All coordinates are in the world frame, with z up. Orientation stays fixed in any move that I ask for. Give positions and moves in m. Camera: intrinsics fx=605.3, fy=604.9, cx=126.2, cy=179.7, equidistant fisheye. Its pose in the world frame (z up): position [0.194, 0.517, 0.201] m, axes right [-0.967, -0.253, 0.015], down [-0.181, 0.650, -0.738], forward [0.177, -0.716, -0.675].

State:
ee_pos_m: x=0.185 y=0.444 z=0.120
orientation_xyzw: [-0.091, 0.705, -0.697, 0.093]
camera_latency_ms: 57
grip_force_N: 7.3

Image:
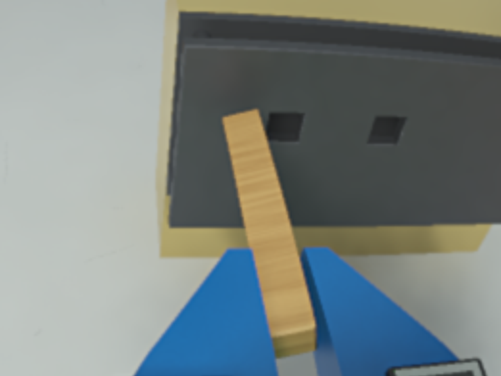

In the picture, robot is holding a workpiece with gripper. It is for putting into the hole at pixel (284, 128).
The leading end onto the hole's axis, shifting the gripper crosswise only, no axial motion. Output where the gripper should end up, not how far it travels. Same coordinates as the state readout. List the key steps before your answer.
Now at x=0.185 y=0.444 z=0.120
Move by x=-0.012 y=-0.003 z=-0.005
x: 0.185 - 0.012 = 0.173
y: 0.444 - 0.003 = 0.441
z: 0.120 - 0.005 = 0.115
Final answer: x=0.173 y=0.441 z=0.115
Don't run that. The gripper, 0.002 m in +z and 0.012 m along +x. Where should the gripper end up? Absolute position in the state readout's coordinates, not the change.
x=0.197 y=0.444 z=0.122
